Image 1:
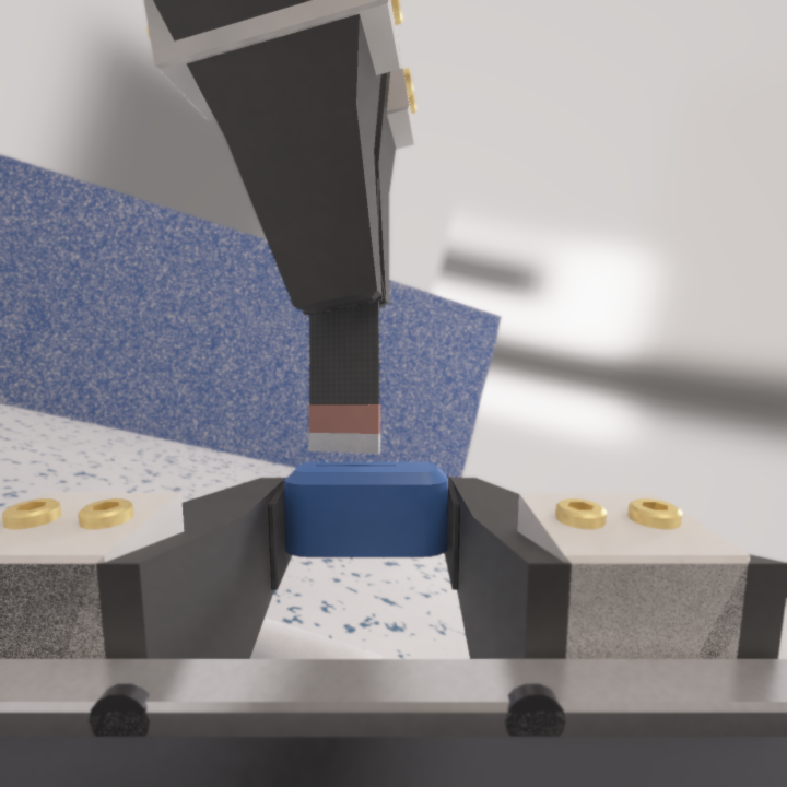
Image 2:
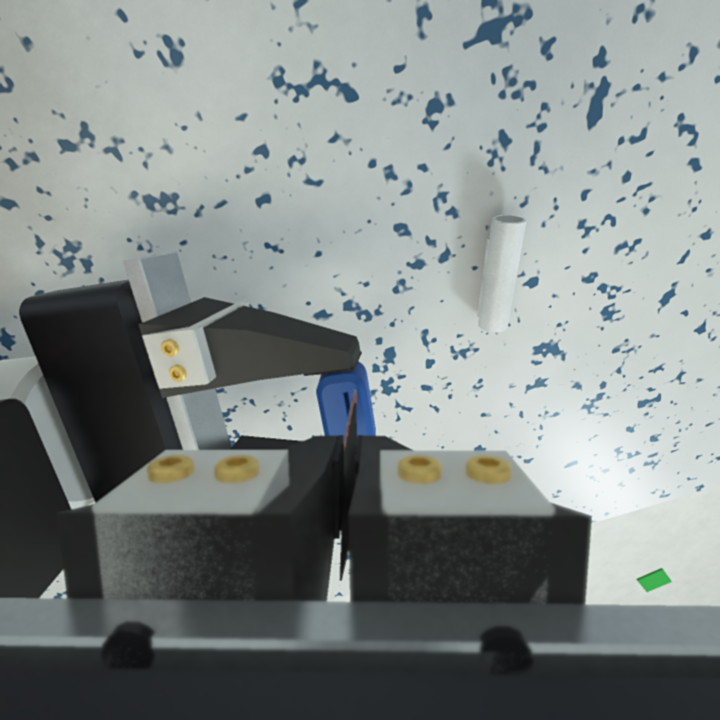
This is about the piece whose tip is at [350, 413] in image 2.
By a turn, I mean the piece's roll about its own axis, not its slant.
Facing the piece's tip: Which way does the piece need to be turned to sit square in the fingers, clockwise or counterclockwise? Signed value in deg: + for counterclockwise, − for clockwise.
-12
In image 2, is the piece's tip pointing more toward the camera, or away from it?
away
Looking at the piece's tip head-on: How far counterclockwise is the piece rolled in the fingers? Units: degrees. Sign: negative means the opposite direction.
12
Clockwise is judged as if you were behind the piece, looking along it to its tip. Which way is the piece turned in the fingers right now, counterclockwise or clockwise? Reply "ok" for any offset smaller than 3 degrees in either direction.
clockwise
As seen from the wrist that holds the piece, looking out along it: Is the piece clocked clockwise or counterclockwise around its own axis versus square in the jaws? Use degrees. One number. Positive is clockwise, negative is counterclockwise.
12
